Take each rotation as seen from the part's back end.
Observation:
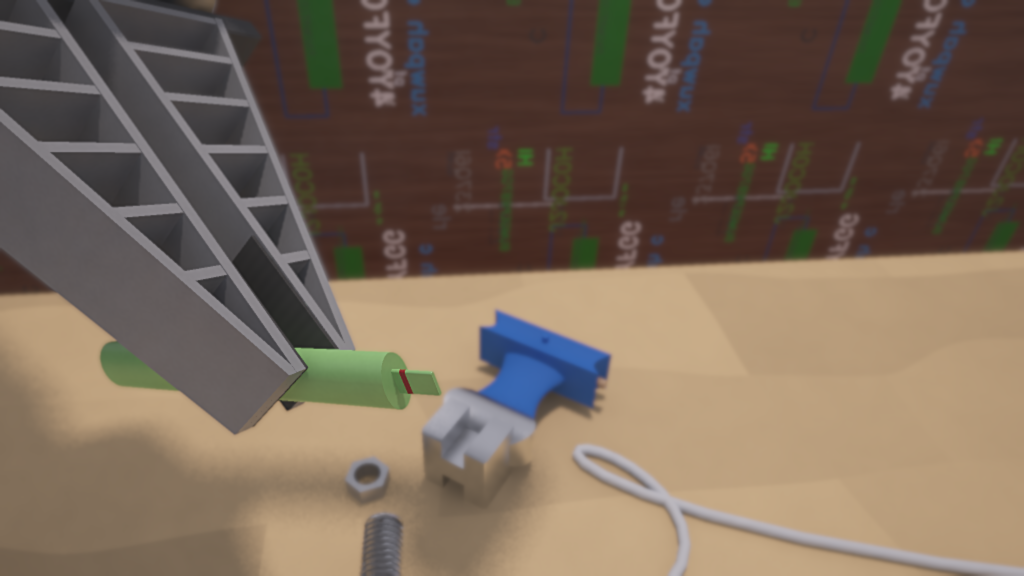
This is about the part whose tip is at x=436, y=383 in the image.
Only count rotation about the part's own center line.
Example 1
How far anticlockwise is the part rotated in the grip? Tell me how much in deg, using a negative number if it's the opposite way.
-24

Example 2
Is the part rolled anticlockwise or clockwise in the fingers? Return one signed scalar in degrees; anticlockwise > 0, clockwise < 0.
-24
